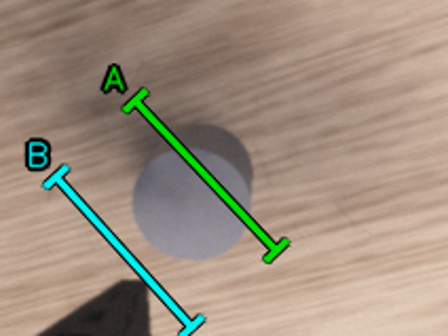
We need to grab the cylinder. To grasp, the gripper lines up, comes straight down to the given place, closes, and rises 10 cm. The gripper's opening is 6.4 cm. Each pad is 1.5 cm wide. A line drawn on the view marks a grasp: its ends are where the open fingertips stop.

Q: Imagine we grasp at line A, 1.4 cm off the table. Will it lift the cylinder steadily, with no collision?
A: Yes
